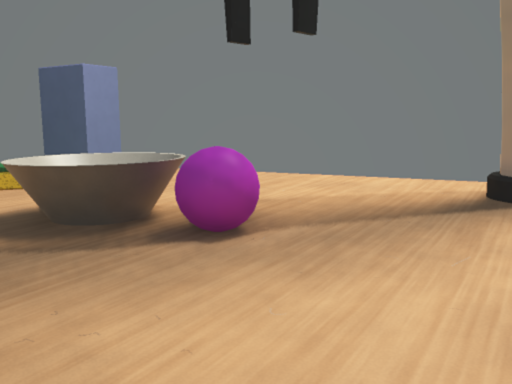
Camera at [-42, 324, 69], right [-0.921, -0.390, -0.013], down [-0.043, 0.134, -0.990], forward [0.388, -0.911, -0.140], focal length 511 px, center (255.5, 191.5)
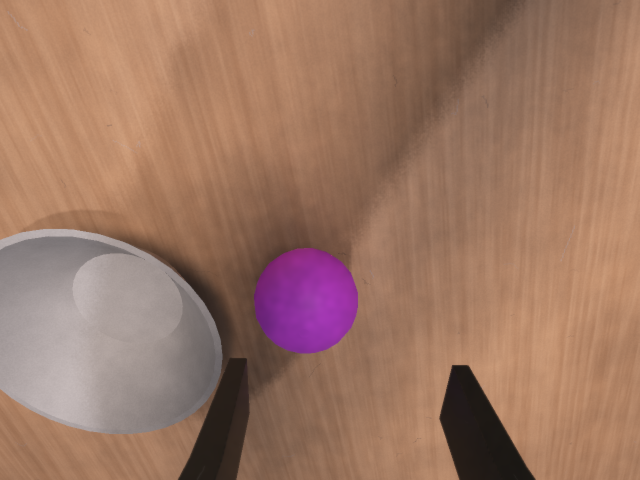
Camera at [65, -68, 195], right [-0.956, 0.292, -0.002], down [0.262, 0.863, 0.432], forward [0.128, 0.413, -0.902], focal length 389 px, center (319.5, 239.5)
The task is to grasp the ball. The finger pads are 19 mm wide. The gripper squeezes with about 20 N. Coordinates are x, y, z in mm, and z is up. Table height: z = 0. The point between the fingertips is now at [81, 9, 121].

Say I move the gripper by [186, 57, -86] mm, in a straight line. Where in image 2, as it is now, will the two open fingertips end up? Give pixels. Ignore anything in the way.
[9, 409] and [97, 412]

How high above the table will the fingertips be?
35 mm

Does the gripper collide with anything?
Yes.
